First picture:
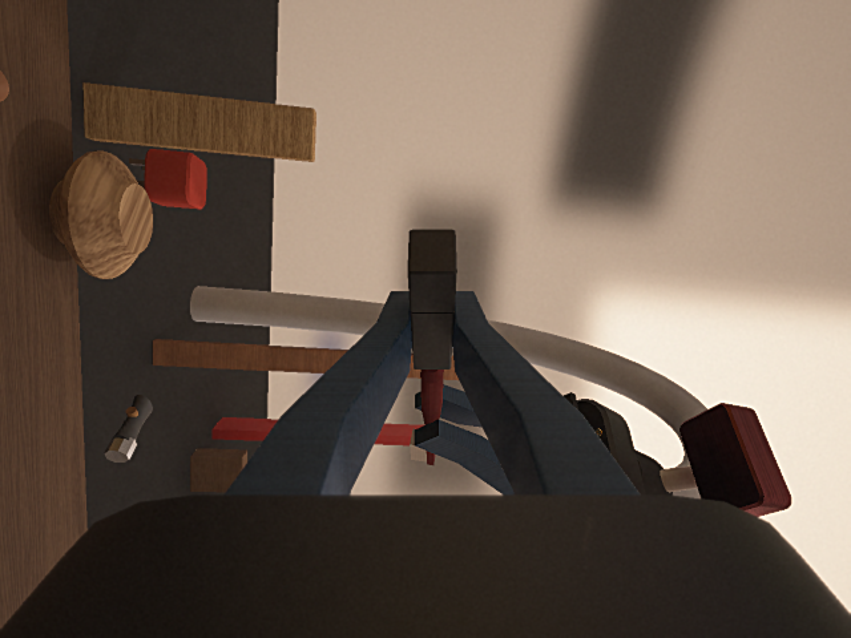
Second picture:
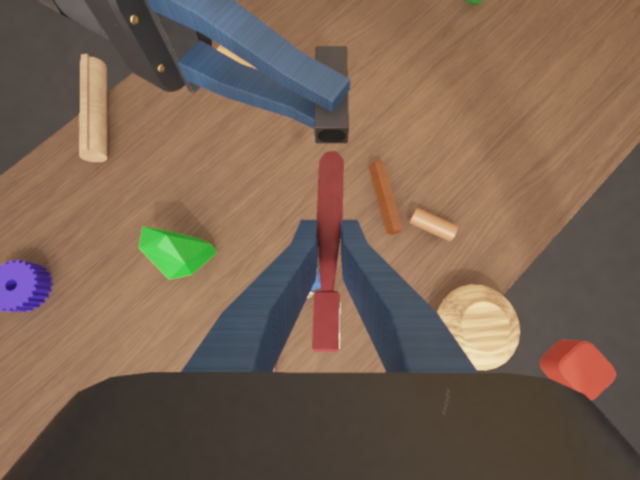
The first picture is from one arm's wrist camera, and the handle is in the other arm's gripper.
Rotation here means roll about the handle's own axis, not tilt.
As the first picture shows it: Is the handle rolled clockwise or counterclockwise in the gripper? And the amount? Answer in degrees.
Clockwise, 9°

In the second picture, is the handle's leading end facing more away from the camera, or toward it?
Away

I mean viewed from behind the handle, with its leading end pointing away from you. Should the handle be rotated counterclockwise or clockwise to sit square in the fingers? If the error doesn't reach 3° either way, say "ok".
Clockwise
